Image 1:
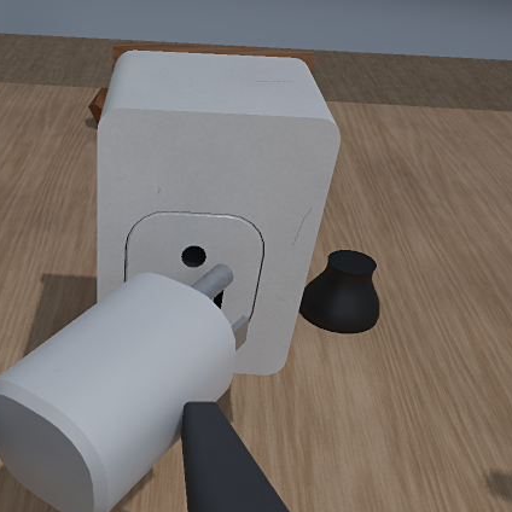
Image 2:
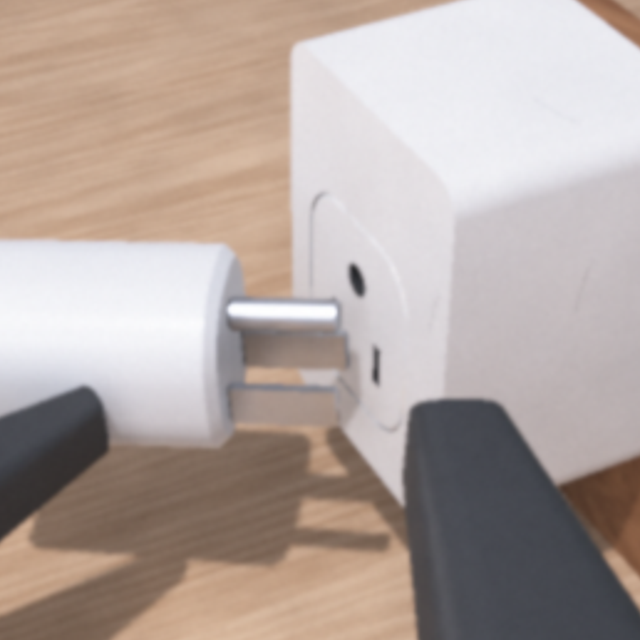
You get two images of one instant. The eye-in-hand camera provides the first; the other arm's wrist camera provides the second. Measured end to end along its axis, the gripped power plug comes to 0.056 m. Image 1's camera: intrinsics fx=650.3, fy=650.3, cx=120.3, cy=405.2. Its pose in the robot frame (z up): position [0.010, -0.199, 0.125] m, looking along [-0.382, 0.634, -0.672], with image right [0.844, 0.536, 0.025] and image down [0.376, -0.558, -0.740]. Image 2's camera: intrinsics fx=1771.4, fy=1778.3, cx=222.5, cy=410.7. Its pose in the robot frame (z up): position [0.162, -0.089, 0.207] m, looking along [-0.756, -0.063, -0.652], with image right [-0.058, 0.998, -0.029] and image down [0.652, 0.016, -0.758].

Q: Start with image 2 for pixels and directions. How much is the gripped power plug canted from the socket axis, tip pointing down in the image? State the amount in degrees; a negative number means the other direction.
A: 19
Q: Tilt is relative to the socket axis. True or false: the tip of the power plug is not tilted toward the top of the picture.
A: True
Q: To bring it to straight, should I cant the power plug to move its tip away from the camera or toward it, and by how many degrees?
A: Tip away from the camera, 29°
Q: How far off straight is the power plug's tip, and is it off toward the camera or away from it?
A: 29°, toward the camera
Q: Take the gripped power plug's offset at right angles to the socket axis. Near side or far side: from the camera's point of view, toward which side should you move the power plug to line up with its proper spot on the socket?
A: Far side
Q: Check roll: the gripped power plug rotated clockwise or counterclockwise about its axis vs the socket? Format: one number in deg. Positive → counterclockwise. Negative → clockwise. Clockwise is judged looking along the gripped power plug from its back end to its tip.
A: 1
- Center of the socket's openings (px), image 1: x=191, y=280
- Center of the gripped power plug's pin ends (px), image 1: x=222, y=297
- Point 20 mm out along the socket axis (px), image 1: x=191, y=335
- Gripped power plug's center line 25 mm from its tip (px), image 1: x=151, y=359
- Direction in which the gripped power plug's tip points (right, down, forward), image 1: [0.62, -0.56, 0.55]
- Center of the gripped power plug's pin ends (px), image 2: x=341, y=349
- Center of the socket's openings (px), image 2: x=356, y=313
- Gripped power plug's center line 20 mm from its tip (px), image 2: x=202, y=345
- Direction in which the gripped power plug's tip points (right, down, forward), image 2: [0.98, 0.04, -0.18]
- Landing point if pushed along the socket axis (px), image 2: x=377, y=338
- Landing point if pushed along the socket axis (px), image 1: x=220, y=282
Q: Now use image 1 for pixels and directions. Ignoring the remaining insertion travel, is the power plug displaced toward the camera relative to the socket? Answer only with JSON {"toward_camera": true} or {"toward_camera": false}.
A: {"toward_camera": false}
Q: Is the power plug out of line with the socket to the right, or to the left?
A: right
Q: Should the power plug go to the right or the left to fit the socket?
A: It should go to the left.
